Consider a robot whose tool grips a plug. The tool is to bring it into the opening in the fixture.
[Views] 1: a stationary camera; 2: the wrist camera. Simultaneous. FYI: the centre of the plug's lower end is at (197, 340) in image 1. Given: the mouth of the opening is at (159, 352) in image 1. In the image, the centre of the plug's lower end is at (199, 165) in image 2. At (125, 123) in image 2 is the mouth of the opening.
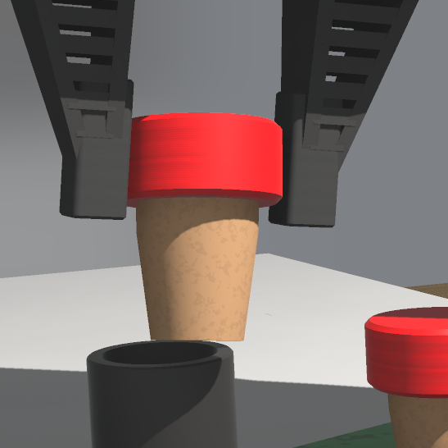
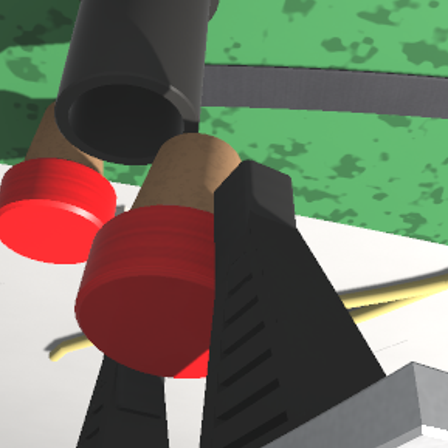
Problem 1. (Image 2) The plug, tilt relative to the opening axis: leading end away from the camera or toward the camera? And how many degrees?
10° away
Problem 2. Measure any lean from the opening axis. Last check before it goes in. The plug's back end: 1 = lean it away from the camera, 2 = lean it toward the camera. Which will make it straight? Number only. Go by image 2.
1
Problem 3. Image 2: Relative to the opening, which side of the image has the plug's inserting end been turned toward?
Right
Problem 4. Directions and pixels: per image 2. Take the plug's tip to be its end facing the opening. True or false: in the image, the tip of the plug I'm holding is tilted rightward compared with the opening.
True
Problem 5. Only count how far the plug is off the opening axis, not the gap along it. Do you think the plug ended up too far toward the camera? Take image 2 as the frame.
No
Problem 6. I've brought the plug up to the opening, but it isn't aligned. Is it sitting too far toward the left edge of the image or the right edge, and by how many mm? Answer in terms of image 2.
The right edge, 14 mm
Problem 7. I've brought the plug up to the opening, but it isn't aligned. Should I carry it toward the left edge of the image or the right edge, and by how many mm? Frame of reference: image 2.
The left edge, 14 mm
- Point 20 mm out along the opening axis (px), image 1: (153, 243)
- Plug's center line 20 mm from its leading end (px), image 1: (197, 224)
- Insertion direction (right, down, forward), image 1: [0.06, 1.00, 0.08]
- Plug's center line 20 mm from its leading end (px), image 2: (183, 246)
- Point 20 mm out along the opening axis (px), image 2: (111, 214)
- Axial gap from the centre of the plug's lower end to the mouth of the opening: 4 mm
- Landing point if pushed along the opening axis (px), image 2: (200, 147)
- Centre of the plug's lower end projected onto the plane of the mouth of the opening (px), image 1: (198, 365)
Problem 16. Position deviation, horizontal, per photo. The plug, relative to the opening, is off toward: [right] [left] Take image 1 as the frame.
Right
